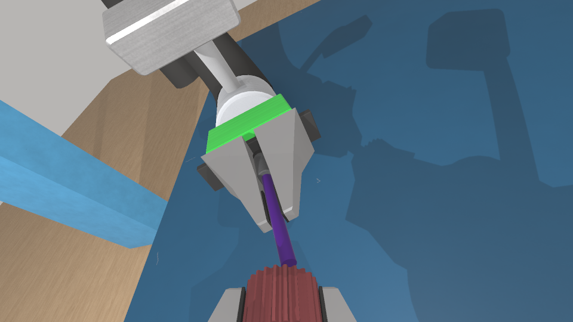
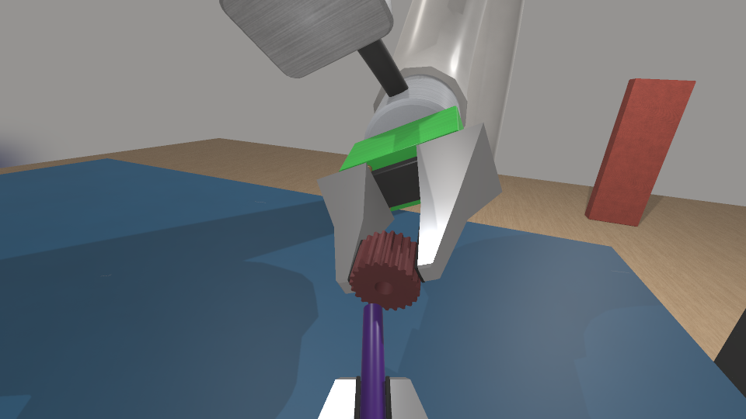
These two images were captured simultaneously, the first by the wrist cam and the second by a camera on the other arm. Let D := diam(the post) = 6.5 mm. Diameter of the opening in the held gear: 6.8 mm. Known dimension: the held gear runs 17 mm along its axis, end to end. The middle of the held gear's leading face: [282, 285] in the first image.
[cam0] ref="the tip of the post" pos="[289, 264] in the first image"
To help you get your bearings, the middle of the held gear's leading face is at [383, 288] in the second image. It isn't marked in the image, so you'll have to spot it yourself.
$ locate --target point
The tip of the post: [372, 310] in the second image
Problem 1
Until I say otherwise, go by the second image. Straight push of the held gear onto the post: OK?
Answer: No. Swing the held gear's back end 11° to the left and 4° further from the camera, pivoting on its leading end. Shift the held gear 4 mm to the left and 2 mm further from the camera. Then push it straight on.
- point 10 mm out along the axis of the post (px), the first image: [295, 288]
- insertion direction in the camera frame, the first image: [-0.22, -0.51, 0.83]
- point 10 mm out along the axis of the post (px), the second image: [372, 287]
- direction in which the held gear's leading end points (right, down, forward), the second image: [-0.19, 0.58, -0.79]
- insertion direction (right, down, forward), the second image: [0.00, 0.52, -0.85]
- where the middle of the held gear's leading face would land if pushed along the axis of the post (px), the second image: [384, 305]
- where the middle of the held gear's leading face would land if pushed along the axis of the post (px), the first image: [278, 266]
